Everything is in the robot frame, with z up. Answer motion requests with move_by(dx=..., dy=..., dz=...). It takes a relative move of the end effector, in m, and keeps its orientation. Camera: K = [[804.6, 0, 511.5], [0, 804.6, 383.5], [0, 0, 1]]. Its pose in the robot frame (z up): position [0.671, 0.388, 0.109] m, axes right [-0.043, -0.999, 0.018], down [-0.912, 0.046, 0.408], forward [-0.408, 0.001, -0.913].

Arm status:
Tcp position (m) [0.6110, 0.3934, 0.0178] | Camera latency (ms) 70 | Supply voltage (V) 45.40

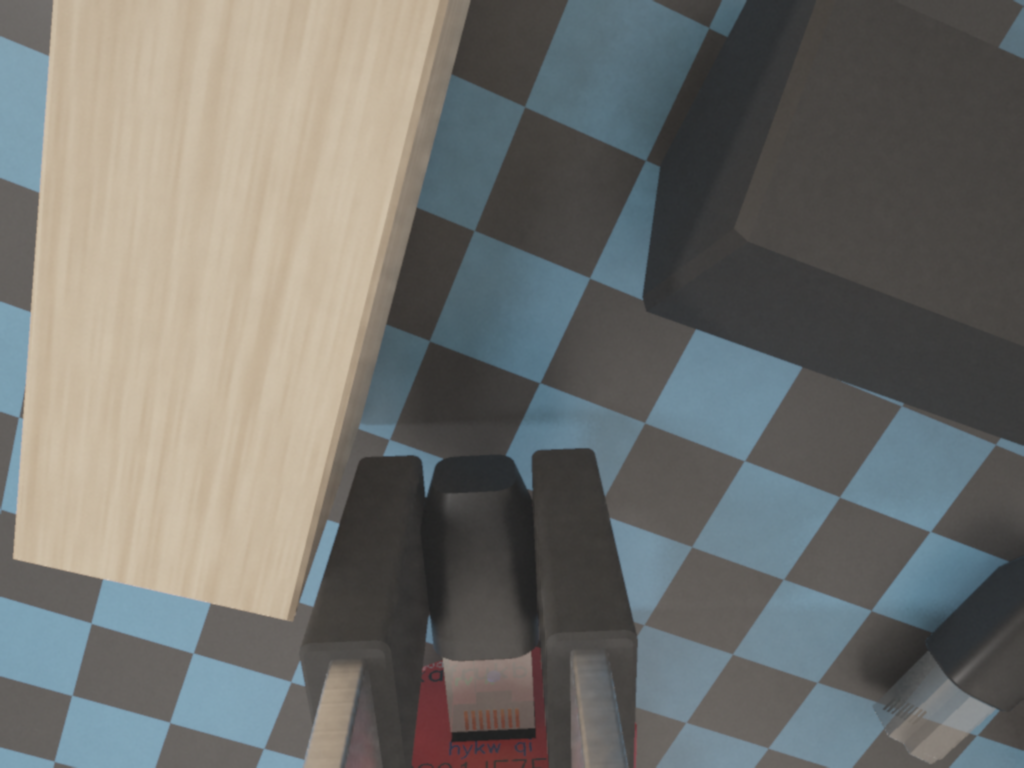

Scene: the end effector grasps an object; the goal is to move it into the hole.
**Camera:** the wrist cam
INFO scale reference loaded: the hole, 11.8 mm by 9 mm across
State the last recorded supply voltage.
45.40 V
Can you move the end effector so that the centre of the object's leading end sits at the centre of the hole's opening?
move_by(dx=-0.0016, dy=0.0000, dz=0.0000)
